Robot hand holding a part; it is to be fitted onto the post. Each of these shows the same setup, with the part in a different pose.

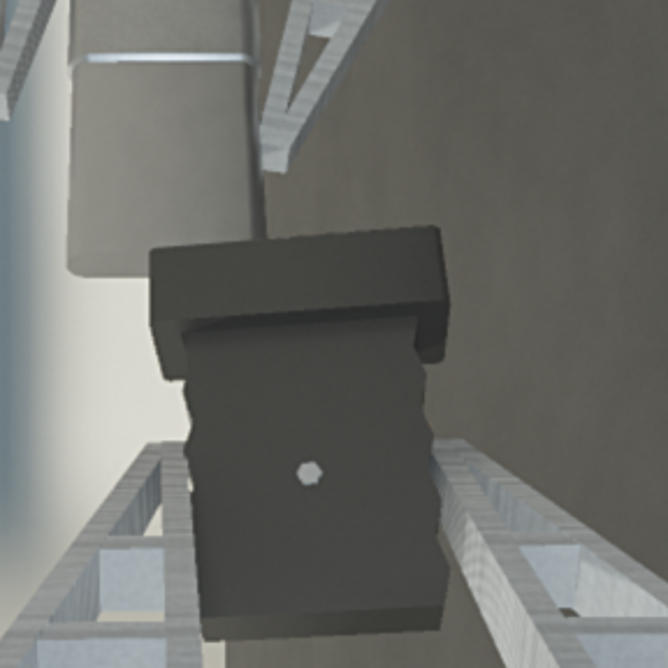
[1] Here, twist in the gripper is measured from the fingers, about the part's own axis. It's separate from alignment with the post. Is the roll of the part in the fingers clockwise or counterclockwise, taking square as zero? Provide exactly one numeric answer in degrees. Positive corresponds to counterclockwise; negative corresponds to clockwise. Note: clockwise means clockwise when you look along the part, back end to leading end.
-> 7
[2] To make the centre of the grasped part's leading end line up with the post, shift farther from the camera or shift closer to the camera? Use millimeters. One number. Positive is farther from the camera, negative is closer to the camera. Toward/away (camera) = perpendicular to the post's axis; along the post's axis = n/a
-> 2.2
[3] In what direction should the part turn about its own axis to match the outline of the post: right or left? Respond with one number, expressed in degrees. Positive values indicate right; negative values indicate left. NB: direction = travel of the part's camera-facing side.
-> 7
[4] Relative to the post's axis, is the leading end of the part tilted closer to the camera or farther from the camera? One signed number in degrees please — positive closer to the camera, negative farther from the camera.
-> 0
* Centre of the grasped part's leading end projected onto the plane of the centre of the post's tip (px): [293, 249]

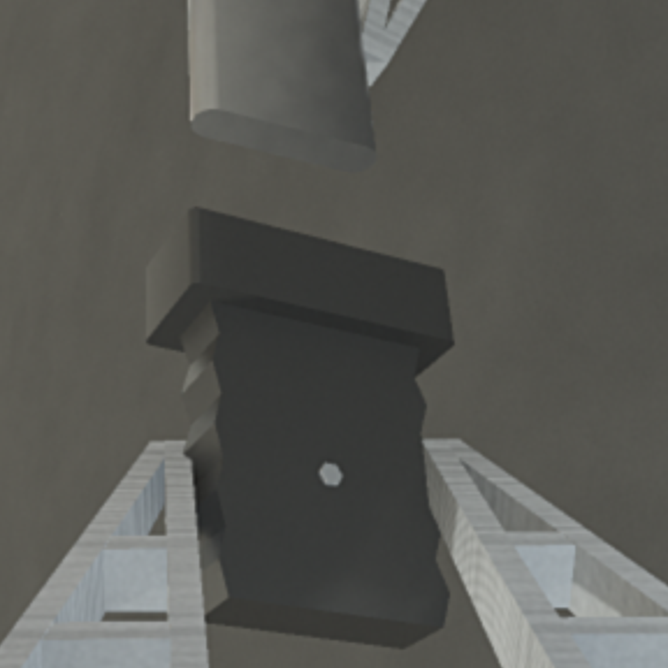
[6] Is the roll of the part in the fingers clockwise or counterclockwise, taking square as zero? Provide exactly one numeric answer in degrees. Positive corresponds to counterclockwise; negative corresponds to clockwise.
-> -23
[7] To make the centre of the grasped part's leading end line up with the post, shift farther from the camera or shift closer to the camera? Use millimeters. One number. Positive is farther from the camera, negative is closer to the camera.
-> -2.8
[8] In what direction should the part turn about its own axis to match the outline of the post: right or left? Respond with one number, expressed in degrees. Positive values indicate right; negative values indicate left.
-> -2
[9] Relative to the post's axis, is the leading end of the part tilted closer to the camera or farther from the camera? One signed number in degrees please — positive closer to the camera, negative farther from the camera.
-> 0
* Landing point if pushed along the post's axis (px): [287, 155]

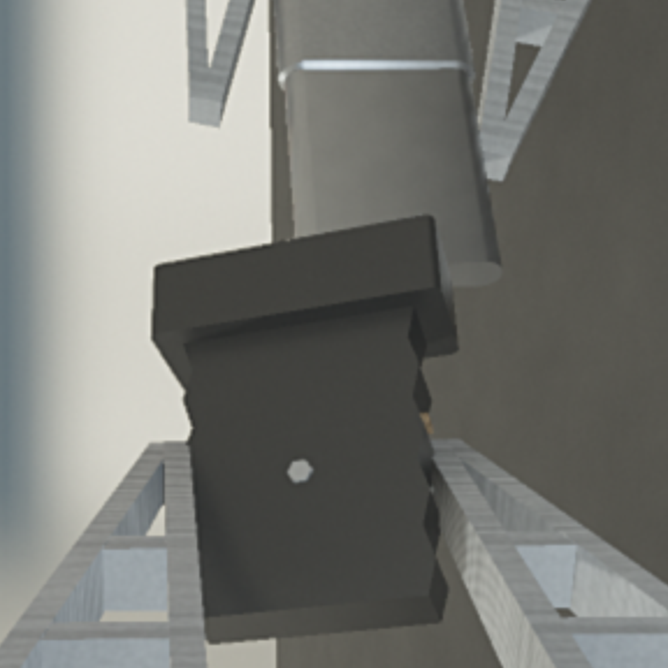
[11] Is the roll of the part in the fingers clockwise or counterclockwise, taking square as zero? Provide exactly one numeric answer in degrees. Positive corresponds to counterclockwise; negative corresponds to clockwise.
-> 19
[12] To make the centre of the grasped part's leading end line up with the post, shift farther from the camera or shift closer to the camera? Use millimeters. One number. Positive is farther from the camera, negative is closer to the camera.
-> 4.1
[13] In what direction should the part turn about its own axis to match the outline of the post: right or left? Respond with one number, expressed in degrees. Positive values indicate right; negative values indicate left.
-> 19
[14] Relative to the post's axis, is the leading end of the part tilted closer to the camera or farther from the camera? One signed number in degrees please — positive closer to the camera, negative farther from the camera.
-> -2
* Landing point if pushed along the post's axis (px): [301, 266]

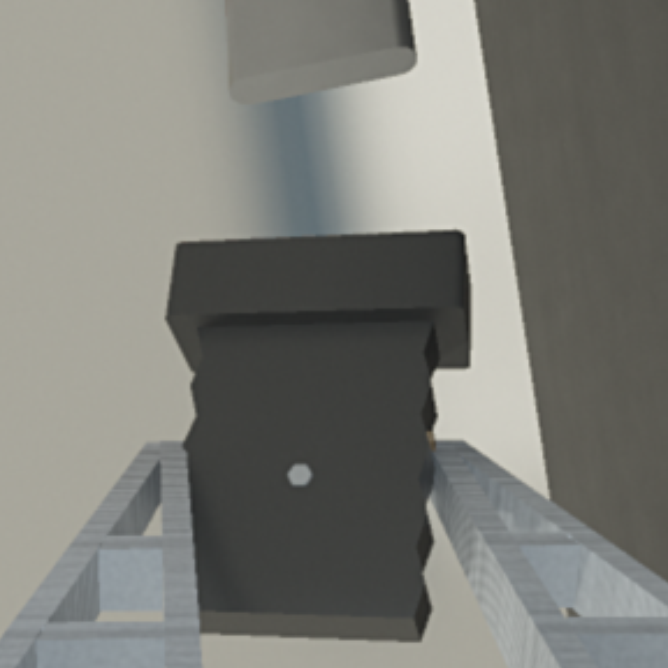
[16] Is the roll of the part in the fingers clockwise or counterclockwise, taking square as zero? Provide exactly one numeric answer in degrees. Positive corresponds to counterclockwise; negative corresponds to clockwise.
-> 15
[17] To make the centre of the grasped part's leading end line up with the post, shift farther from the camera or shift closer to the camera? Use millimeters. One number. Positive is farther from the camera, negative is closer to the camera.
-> 1.0
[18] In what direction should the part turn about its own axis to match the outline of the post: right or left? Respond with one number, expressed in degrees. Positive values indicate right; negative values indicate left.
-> -1
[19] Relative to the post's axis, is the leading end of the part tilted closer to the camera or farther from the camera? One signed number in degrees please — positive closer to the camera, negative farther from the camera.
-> 1
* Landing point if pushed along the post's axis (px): [308, 73]

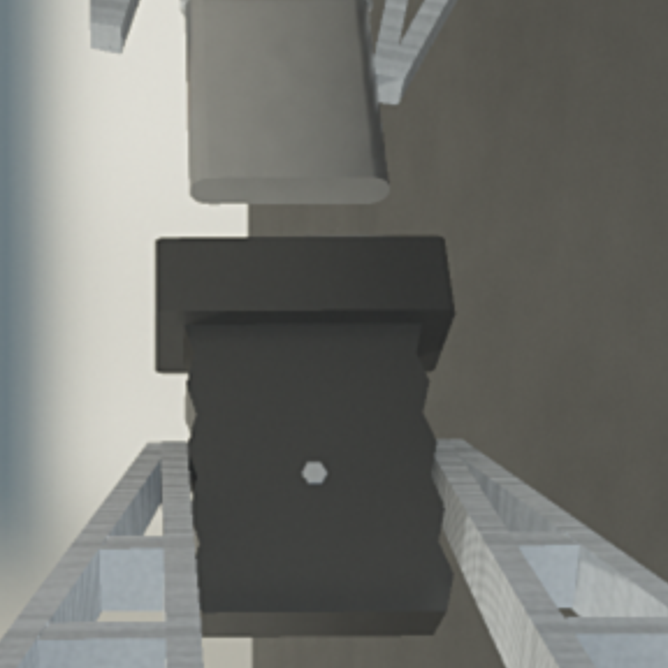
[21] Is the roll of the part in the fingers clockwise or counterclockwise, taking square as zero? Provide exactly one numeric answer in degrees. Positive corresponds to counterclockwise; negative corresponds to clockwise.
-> 0
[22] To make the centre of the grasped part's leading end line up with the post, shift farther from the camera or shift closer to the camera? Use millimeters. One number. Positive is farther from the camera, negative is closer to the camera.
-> 0.0
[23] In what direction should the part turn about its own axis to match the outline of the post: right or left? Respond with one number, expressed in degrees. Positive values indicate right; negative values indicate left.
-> 0
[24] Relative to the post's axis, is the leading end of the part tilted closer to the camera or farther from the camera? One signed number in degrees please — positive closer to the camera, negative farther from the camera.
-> 0
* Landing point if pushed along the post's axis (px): [289, 191]

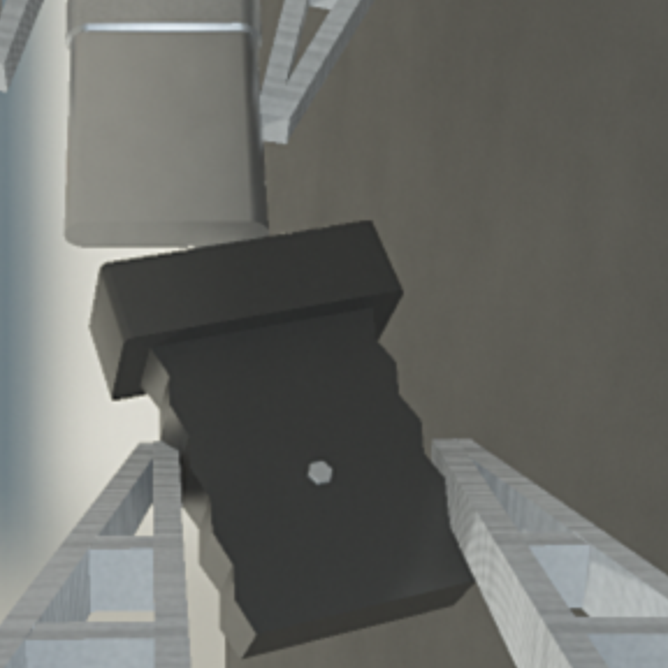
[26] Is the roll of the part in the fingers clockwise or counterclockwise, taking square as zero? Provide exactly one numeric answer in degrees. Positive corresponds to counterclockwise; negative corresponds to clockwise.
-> -8
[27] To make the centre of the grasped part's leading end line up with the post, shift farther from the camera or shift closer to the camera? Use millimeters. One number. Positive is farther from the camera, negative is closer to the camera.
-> 0.4
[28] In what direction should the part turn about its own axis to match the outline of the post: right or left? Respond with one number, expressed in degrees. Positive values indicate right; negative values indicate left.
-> -8
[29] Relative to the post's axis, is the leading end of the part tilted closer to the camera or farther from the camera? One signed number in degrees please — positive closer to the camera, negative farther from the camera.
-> 2
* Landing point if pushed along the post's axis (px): [227, 231]

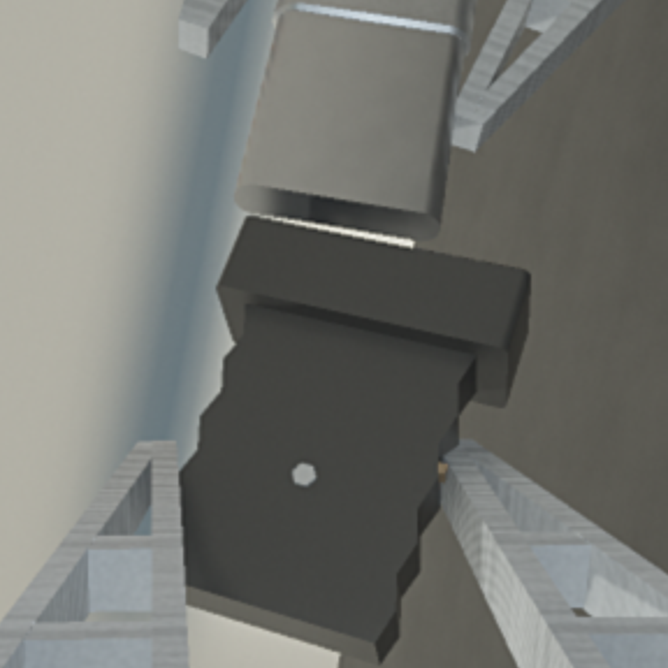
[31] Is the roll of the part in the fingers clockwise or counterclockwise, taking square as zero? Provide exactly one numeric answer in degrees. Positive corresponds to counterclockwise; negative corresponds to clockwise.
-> 13
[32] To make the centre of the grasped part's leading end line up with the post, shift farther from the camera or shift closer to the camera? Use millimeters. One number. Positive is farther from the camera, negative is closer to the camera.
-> -1.9
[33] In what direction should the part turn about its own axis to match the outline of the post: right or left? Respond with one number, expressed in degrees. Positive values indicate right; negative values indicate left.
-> 10
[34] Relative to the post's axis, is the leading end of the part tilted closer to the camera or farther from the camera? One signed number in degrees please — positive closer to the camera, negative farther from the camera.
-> 8
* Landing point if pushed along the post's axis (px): [393, 232]
